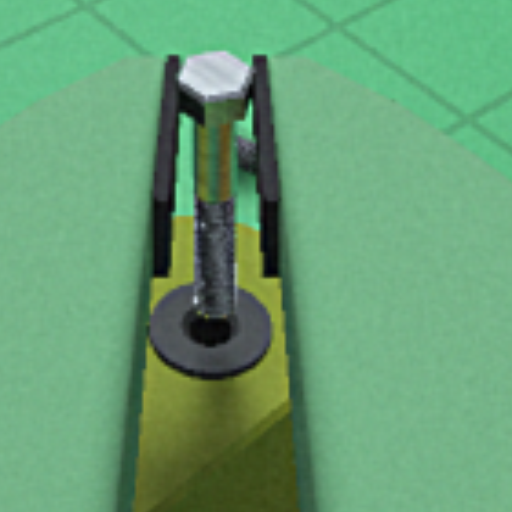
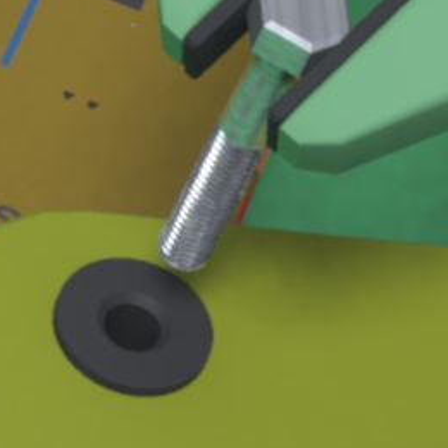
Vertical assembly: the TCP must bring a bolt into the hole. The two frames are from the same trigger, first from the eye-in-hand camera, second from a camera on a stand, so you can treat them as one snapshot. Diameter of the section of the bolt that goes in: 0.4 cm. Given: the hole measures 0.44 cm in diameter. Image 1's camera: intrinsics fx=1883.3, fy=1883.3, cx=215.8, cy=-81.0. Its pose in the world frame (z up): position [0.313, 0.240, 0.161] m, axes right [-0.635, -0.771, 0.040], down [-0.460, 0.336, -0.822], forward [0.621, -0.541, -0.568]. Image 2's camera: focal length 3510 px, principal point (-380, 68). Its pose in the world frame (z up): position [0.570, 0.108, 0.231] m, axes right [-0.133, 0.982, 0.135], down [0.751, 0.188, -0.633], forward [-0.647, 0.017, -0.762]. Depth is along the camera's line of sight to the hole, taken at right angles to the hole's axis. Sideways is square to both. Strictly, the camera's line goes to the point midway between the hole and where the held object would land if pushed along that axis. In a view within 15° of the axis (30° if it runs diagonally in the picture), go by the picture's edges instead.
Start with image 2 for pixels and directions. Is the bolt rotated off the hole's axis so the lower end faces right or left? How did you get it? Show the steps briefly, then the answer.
Lower end at (182, 250)
20 mm back along its center line: (268, 84)
If it were straight, that would be at (256, 79)
The difference has a component of 13.0 px right
At about 14.58 px/mm, that's 13.0 / 14.58 = 0.9 mm
Its rear end leans asin(0.9 / 20) = 3° that way, so its lower end points left
=> left
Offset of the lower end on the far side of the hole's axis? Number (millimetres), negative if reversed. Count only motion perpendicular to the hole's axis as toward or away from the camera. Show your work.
Image 2: lower end at (182, 250), hole at (134, 322)
Image 1: lower end at (214, 303), hole at (210, 325)
Let g be the gap along the axis, d the offset away from image 2's camera, and s the offset to the right in image 2
s ≈ 1.1 mm
In image 2 it looks 6.2 mm out along the axis: 0.63 g + 0.78 d = 6.2
In image 1 it looks 2.0 mm out along the axis: 0.68 g - 0.66 d - 0.31 s = 2.0
Solving: g = 6.3 mm, d = 2.9 mm
=> +2.9
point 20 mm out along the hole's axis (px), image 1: (219, 172)
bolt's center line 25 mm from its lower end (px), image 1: (214, 103)
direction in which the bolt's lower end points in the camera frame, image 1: [0.00, 0.81, 0.58]
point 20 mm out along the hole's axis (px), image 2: (204, 158)
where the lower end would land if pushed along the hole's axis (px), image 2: (160, 300)
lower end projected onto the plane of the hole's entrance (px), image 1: (212, 349)
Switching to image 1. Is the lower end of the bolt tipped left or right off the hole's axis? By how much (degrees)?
right, 2 deg
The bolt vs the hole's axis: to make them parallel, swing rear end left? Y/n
no
